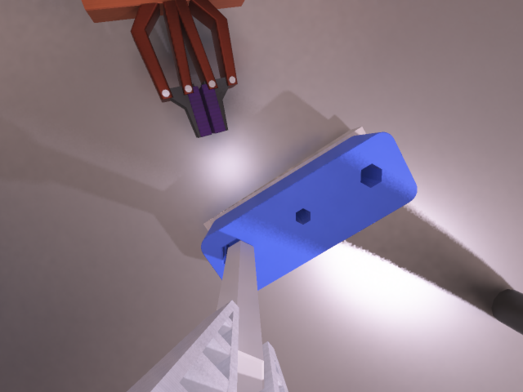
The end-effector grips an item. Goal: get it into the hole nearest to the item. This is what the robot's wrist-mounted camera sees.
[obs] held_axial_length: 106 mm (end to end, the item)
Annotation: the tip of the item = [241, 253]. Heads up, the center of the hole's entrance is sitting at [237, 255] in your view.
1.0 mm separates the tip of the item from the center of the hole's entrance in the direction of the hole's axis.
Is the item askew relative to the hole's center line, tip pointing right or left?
left
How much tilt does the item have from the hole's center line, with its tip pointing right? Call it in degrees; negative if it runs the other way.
-2
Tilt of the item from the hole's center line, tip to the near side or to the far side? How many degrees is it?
far side, 1°
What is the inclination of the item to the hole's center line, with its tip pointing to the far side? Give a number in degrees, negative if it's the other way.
1
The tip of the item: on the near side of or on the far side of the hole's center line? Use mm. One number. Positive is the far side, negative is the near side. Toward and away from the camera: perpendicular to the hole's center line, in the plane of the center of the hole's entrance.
-2.2
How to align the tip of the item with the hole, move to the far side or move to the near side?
far side
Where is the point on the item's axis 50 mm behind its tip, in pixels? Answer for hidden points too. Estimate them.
[239, 289]
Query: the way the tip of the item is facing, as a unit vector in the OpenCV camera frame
[-0.08, -0.17, 0.98]
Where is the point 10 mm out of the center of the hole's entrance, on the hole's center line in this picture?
[236, 261]
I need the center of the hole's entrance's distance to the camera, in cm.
19.7 cm
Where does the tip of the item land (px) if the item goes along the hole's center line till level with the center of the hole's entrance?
[241, 253]
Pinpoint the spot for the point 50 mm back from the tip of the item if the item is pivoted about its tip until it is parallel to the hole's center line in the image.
[235, 291]
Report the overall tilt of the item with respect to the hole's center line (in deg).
3°
